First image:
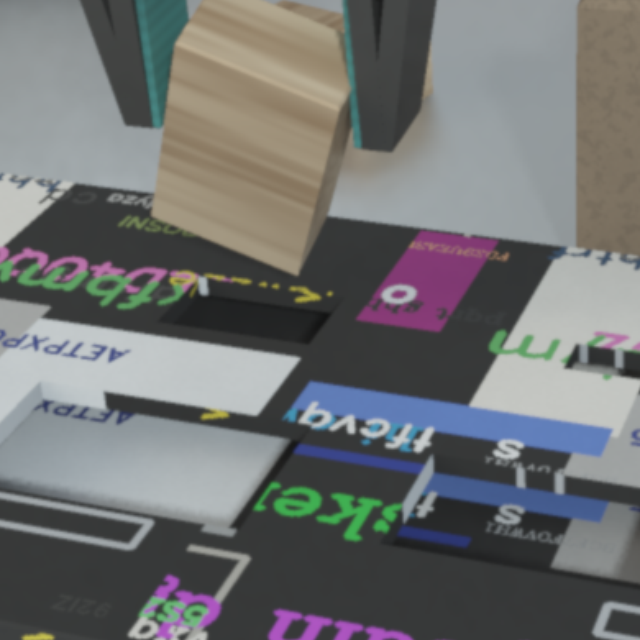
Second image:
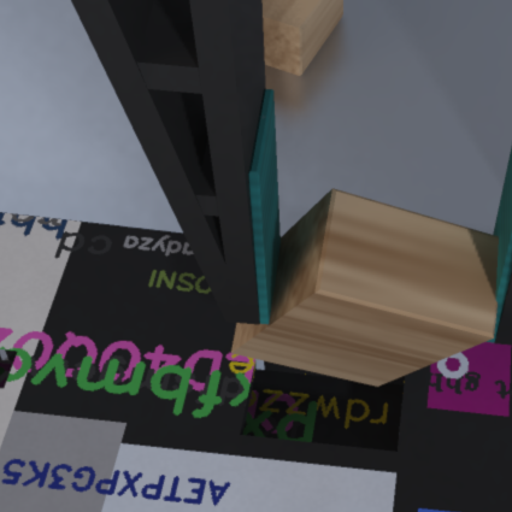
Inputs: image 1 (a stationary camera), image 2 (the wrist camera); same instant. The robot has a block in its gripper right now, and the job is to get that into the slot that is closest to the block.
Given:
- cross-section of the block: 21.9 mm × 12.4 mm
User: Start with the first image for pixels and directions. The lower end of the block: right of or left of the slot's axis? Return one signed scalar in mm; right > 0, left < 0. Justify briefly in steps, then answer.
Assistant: Tip at (241,215), slot at (251,309)
Gap along the axis ≈ 12.5 mm
Pushed straight in, it lands at (248,292)
Its miss has a component of 1.5 px left
Scale that way ≈ 7.04 px/mm
Offset = 1.5 / 7.04 = 0.2 mm
Final answer: -0.2

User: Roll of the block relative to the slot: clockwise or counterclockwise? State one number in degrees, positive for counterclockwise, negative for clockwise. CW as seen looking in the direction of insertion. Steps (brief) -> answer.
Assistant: Across its tip, its midline runs from (169,186) to (313,244)
Matched to the slot, that would run from (170,184) to (312,246)
So it's rolled about 2° counterclockwise
Final answer: 2

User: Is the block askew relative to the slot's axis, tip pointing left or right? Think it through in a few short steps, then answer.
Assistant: Tip at (241,215)
30 mm back along its center line: (268,80)
If it were straight, that would be at (222,16)
The difference has a component of 39.4 px right
At about 7.69 px/mm, that's 39.4 / 7.69 = 5.1 mm
Its rear end leans asin(5.1 / 30) = 10° that way, so its tip points left
Final answer: left

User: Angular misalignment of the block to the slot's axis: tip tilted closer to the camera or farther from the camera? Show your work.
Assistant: If it were straight, the block would be seen about 63° from end-on
It's seen about 36° from end-on
Its rear end leans 63 - 36 = 27° closer to the camera, so its tip points farther from the camera
Final answer: farther

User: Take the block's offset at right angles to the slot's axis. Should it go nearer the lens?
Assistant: Yes

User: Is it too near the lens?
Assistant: No

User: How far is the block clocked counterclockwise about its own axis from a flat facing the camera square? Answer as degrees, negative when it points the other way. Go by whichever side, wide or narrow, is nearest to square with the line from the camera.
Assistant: -13
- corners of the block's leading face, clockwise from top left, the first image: (187,155), (328,213), (297,277), (151,217)
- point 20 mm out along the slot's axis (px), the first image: (239,183)
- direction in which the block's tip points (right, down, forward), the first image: [-0.24, 0.57, 0.79]
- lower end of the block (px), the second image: (312,329)
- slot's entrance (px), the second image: (324,403)
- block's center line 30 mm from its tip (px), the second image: (391,279)
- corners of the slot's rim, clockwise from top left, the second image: (255,358), (405,374), (397,451), (239,434)
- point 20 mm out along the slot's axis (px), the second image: (326,325)
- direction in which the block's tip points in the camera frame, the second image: [-0.41, 0.22, 0.89]
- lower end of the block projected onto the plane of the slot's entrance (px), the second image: (312,376)
